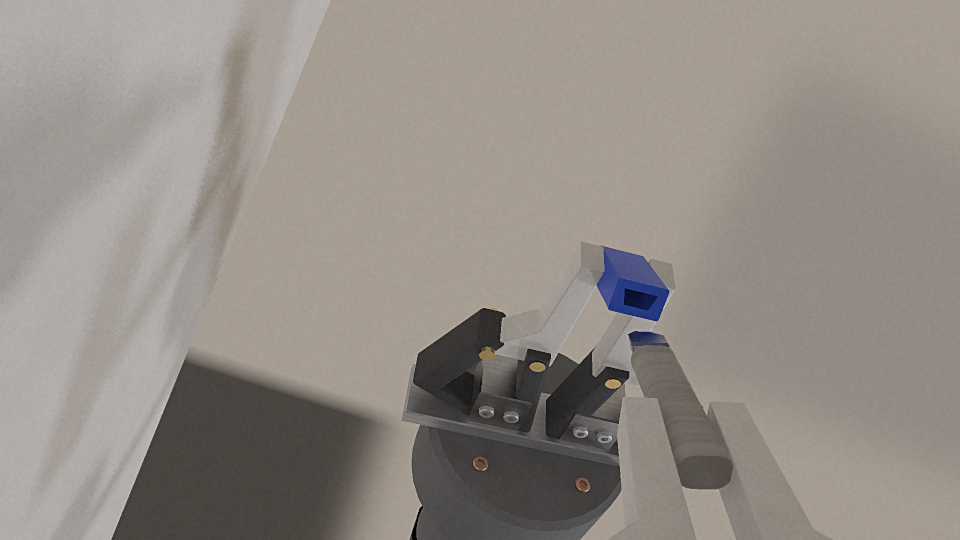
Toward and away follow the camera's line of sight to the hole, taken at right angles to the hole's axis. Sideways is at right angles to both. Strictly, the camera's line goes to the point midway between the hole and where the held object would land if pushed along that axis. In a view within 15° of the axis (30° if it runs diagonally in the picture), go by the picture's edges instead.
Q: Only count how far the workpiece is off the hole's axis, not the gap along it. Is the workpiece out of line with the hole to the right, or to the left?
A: left

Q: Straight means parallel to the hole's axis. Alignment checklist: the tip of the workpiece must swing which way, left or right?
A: left

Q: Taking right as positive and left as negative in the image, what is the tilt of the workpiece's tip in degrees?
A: 2°

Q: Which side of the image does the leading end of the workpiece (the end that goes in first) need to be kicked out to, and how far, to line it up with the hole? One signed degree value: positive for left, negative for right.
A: 2°

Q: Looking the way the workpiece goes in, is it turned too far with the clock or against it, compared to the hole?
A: Against it

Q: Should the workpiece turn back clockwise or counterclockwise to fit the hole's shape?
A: clockwise

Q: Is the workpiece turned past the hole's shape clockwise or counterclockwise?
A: counterclockwise

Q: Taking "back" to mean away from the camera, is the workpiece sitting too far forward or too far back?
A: too far back
